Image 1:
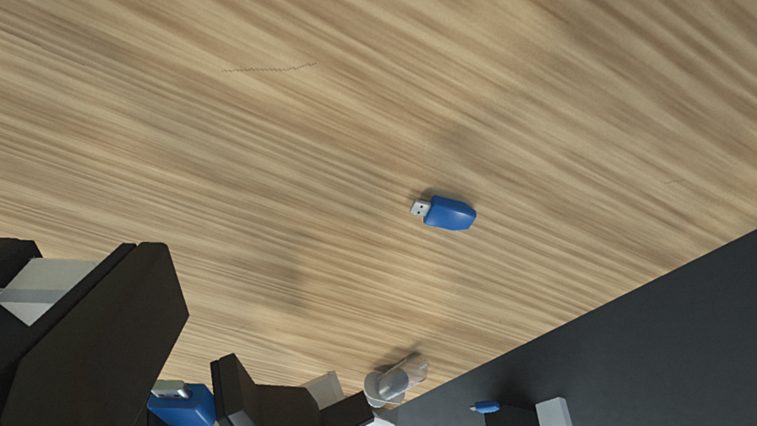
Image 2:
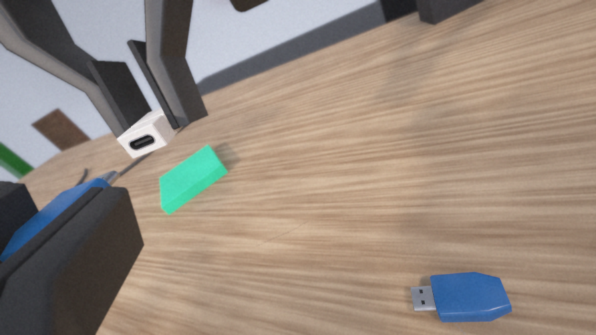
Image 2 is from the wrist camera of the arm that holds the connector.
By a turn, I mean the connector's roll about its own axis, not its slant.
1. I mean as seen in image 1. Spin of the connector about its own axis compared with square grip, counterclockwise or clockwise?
clockwise
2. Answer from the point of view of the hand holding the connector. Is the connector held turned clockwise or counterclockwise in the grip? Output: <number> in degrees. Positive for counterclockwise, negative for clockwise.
25
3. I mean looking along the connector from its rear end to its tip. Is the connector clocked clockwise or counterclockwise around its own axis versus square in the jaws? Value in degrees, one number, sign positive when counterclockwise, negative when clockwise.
25
